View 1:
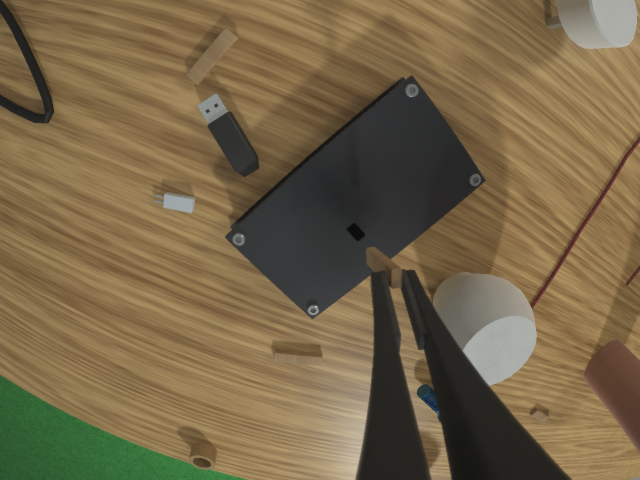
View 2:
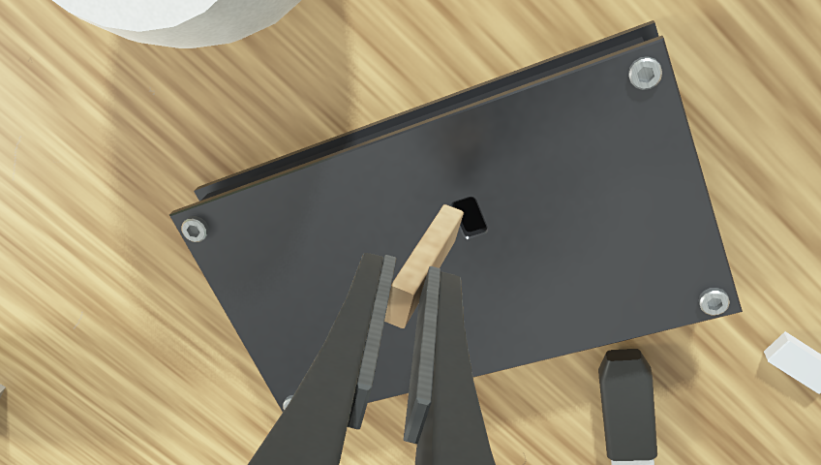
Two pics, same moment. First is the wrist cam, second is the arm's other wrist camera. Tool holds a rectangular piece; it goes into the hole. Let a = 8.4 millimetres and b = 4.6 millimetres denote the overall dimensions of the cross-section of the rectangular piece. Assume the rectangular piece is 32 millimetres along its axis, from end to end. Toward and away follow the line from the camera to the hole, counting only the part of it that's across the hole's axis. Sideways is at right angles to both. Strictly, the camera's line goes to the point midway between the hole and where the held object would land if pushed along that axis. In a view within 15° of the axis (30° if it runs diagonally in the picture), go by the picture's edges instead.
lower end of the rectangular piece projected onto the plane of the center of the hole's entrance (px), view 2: (457, 191)

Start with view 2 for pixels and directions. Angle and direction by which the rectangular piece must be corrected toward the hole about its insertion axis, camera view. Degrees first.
37° counterclockwise
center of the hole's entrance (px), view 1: (355, 232)
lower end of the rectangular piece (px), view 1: (370, 255)

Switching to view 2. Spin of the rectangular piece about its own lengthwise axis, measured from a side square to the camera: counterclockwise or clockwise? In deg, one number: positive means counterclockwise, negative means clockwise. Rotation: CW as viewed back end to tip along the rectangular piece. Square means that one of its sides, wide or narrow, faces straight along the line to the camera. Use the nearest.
13

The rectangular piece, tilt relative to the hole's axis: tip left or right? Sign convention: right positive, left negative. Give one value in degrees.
9

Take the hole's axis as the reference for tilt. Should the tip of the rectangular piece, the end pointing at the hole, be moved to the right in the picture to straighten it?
No
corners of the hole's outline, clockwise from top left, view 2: (450, 203), (473, 196), (488, 231), (465, 238)
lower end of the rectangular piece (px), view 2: (449, 223)

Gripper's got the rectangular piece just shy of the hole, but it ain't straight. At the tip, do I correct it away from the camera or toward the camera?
Away

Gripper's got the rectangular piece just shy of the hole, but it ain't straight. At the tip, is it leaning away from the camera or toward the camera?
Toward
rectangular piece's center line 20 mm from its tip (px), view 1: (386, 269)
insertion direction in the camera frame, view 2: [0.16, -0.44, 0.88]

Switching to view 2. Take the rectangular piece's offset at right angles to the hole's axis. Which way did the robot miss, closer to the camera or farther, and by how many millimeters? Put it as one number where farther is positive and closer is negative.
-5.9 mm

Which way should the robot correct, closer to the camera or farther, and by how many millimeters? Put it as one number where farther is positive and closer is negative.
+5.9 mm
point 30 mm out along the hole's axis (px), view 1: (365, 256)
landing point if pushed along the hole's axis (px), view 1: (364, 241)
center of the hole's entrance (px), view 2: (469, 217)
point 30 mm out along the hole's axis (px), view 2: (455, 280)

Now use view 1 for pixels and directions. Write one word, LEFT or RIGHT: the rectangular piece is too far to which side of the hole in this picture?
RIGHT

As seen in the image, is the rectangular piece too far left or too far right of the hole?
Too far right
